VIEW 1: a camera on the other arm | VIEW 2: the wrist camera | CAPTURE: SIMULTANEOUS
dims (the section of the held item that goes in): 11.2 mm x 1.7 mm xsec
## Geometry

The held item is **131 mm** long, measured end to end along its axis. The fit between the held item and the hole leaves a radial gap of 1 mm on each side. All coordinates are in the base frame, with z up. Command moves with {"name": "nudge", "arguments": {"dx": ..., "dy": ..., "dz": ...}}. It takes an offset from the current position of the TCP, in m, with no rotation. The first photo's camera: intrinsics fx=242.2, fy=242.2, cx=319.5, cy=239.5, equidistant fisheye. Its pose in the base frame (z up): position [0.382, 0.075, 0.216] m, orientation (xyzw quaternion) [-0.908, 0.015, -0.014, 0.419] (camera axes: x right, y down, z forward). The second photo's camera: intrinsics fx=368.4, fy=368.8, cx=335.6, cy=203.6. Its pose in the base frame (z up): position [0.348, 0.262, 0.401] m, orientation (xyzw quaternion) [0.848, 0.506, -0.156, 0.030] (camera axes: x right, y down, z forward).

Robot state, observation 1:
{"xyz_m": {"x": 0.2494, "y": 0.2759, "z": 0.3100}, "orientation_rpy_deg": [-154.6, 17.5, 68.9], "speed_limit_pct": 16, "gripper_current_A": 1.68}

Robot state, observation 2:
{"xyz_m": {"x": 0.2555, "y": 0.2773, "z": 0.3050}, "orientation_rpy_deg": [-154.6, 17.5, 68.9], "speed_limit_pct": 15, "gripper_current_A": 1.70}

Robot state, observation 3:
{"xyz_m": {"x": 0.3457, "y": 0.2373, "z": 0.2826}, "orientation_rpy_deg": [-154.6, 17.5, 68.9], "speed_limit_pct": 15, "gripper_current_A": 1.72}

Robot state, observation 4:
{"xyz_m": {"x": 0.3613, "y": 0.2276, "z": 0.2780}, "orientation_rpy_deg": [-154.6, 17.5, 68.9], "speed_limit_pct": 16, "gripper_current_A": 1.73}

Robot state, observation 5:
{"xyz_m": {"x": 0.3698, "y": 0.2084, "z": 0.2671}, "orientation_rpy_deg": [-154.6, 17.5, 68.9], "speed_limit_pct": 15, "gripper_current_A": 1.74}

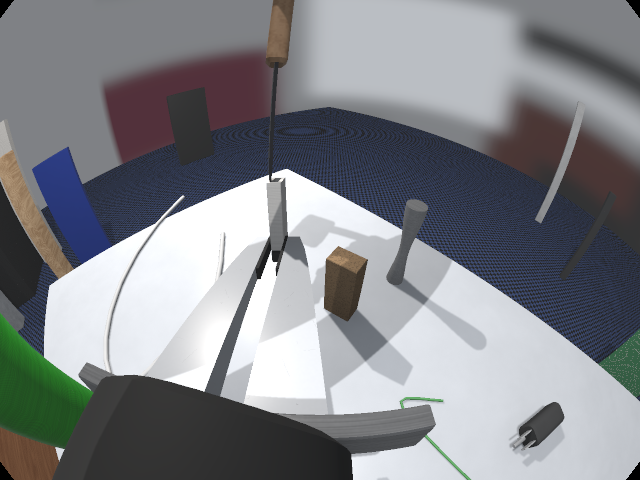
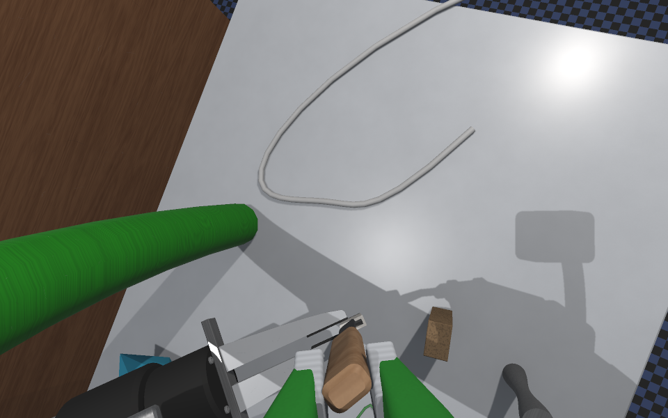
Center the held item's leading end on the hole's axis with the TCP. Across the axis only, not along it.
{"name": "nudge", "arguments": {"dx": 0.0027, "dy": 0.0028, "dz": -0.0009}}
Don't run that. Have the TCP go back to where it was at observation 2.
{"name": "nudge", "arguments": {"dx": -0.1143, "dy": 0.0689, "dz": 0.0379}}
